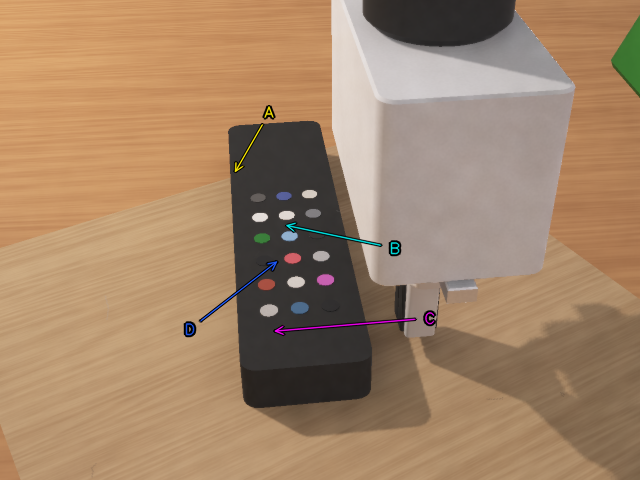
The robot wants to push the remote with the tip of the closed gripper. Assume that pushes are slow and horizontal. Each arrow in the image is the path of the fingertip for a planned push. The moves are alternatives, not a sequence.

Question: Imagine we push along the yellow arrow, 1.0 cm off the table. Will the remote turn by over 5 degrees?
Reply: Yes.

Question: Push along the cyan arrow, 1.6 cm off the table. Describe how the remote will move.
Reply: It slides along with almost no turn.

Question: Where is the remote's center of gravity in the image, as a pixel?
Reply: [288, 238]
